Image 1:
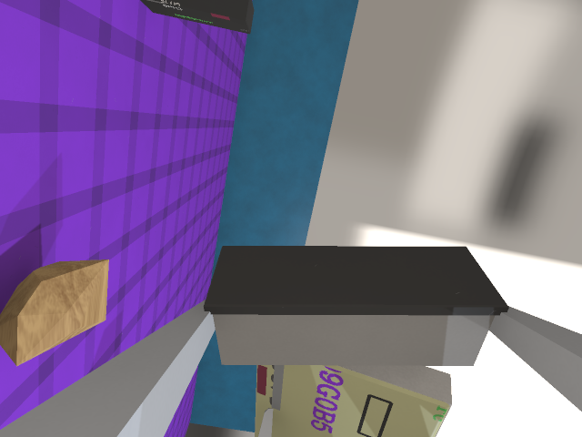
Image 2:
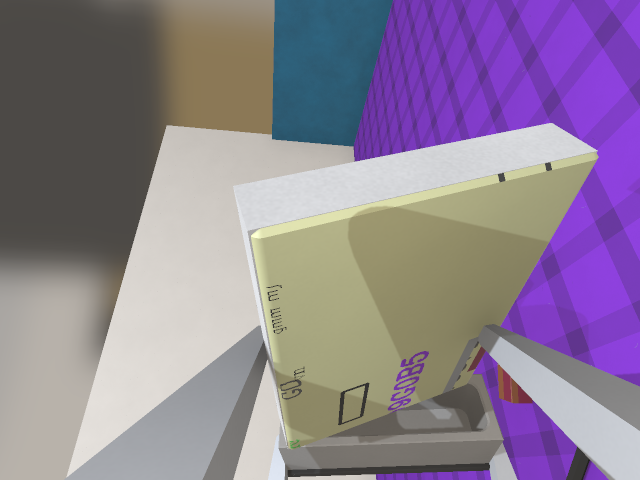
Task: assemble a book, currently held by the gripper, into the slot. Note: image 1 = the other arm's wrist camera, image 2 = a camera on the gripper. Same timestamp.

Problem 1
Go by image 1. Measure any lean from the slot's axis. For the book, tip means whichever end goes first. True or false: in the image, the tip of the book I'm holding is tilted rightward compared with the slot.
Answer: True
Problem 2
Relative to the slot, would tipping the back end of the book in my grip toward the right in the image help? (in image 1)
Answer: Yes
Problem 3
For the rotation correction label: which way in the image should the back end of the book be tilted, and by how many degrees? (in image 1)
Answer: Right, 4.0°
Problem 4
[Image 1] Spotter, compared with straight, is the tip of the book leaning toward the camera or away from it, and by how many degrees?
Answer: Away from the camera, 2.7°
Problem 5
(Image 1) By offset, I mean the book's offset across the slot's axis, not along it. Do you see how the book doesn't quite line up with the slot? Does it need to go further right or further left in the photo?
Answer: It needs to go further left.
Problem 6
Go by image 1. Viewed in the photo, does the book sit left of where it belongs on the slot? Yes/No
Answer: No
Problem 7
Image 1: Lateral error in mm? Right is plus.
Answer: 3.5 mm
